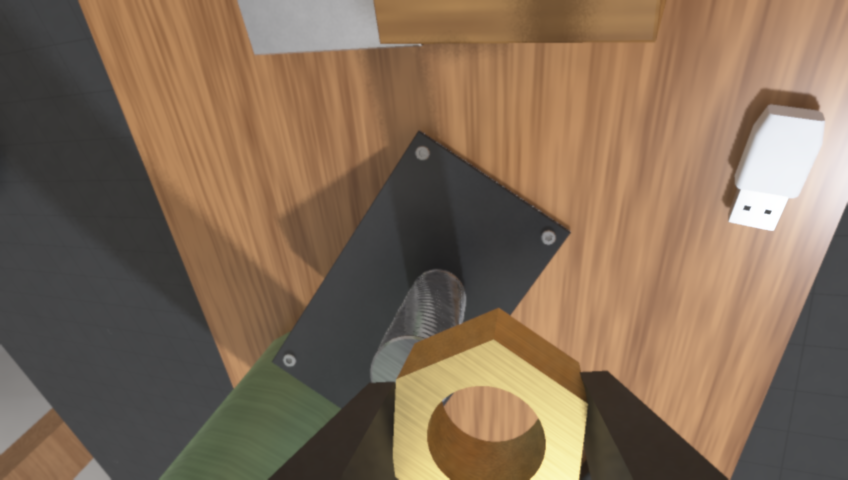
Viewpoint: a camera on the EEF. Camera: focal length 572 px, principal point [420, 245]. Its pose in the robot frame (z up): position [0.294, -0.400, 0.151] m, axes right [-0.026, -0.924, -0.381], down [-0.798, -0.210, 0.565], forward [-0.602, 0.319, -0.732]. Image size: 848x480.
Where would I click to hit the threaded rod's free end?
[410, 376]
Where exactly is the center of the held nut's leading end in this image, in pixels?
[491, 395]
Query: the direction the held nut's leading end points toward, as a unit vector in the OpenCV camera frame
[0.18, -0.21, 0.96]
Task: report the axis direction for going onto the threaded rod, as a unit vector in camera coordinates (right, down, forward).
[0.12, -0.17, 0.98]
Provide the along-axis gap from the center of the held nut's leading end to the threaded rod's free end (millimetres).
15.1
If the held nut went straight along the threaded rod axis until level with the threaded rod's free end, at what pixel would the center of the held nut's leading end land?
[491, 366]
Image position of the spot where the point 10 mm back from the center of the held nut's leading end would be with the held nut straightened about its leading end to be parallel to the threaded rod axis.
[491, 418]
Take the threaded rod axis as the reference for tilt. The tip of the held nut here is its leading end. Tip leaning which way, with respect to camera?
Toward the camera.
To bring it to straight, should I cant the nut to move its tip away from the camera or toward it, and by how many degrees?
Tip away from the camera, 2.8°
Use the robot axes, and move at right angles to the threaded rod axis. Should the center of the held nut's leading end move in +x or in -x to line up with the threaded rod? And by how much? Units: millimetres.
3.4 mm -x
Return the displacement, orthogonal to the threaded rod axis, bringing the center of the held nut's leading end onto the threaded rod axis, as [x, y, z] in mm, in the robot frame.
[-3.4, 17.1, 6.5]
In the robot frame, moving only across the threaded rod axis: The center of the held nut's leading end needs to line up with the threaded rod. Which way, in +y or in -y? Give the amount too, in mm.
17.1 mm +y
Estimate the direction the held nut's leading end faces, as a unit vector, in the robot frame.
[-0.42, 0.18, -0.89]
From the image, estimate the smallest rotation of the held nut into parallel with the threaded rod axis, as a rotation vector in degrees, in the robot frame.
[3, 3, -1]
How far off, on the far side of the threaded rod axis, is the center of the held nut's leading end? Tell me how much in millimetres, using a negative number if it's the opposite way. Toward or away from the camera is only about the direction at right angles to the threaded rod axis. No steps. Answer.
-6.0
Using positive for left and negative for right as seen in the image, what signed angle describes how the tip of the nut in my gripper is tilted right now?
-3.3°
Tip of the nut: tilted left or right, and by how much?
Right by 3.3°
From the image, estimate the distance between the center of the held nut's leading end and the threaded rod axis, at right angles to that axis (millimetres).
18.6
